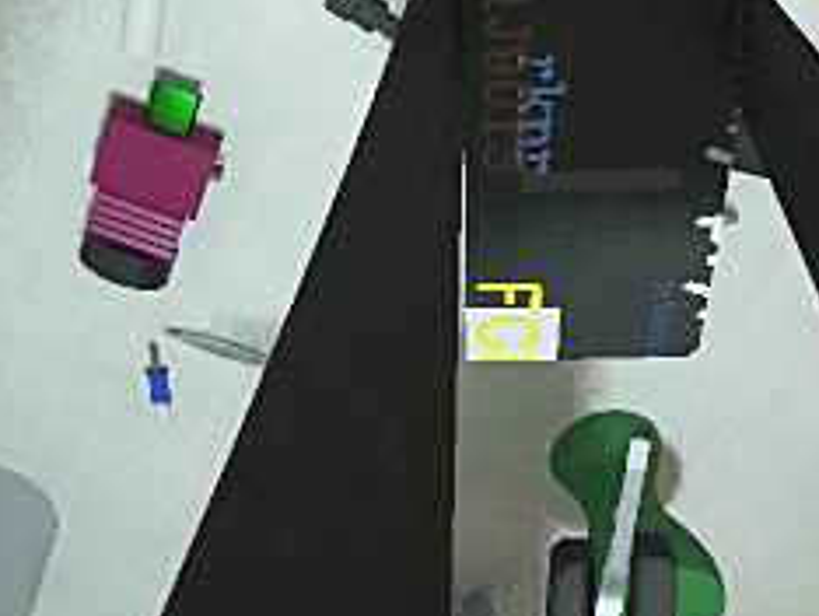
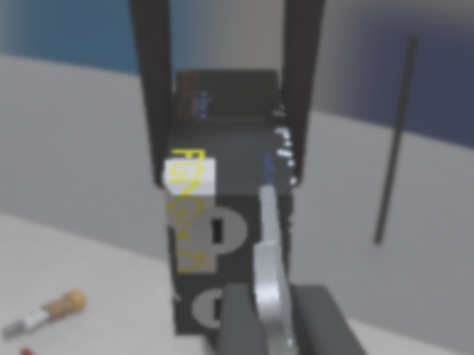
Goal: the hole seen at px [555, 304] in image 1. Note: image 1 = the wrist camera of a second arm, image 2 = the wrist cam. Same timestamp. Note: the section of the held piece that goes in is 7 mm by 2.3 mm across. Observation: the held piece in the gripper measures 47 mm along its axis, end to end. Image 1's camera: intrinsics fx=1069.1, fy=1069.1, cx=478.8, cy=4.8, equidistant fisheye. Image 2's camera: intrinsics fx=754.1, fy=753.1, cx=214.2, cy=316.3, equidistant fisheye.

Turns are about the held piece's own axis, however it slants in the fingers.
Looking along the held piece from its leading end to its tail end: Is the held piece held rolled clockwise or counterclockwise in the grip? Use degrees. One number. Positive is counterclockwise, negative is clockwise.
-15

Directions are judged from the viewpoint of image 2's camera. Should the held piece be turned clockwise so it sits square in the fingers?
yes

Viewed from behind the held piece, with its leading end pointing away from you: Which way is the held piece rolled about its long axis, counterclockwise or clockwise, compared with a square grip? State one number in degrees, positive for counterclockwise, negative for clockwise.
+15
